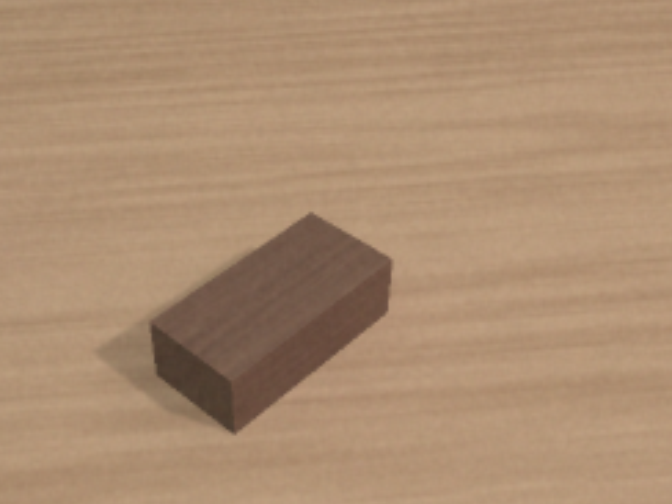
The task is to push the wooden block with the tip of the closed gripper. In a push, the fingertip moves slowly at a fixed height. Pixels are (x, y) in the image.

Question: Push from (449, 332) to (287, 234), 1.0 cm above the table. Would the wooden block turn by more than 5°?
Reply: Yes.
